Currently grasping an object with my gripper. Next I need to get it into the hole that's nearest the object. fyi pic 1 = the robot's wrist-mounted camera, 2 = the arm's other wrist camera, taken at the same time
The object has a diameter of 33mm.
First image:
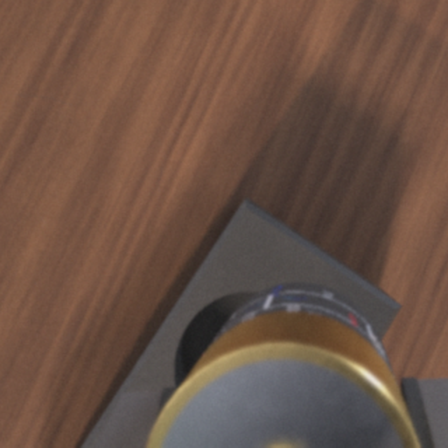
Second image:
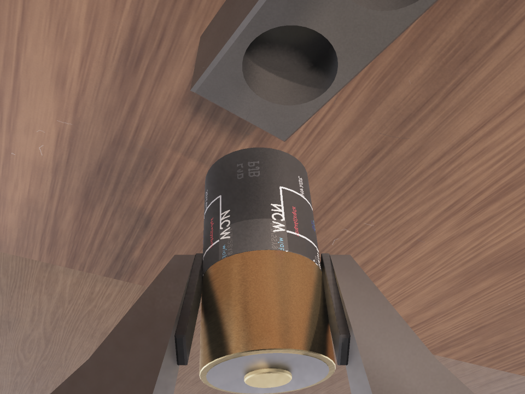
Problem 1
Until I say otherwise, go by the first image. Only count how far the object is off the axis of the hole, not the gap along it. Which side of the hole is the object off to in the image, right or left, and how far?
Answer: Right, 10.3 mm
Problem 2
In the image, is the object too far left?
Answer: No
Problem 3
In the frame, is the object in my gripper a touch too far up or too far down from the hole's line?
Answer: up
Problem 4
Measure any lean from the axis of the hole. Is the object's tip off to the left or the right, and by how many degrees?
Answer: The right, 5°
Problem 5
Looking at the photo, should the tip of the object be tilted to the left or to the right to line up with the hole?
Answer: To the left.
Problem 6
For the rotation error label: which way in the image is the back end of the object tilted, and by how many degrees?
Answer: Left, 5°
